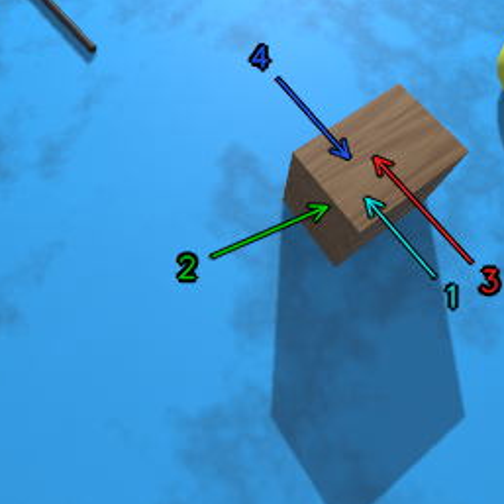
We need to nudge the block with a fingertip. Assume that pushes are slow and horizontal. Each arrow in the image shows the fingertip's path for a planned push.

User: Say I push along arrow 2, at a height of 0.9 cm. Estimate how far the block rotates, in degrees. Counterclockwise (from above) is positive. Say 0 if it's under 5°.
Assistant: 0

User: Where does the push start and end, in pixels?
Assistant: From (212, 256) to (326, 206)
